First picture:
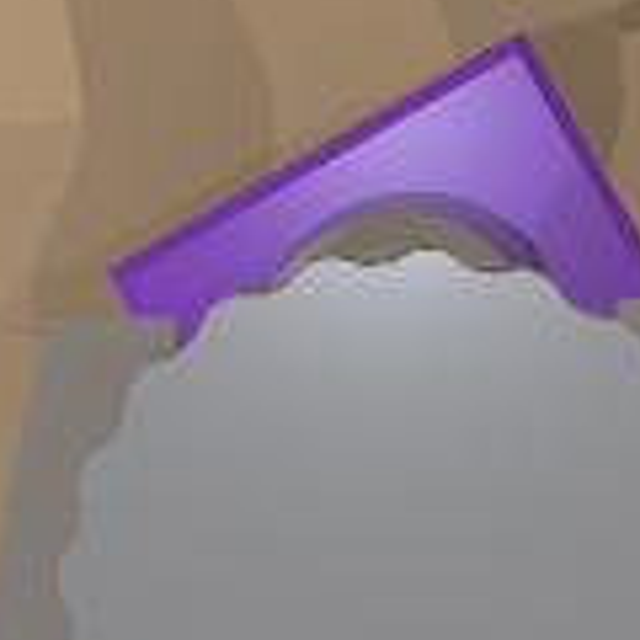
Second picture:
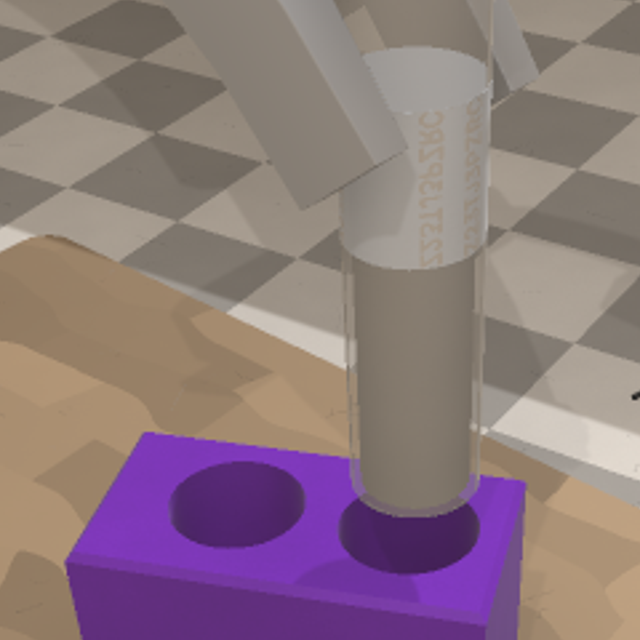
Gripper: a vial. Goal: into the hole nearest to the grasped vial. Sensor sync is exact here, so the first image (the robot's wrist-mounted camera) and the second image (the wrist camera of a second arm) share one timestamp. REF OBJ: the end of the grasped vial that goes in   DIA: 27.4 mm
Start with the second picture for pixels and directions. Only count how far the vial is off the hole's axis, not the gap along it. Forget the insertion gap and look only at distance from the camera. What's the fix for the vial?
Move it toward the camera.

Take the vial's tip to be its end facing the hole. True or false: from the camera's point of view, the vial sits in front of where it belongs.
False

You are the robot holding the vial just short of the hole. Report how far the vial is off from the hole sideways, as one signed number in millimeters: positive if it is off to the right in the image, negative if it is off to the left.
+1.5 mm

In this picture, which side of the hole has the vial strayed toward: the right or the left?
It has strayed toward the right.

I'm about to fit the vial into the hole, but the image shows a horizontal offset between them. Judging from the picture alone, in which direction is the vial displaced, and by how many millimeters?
Right, 1.5 mm.
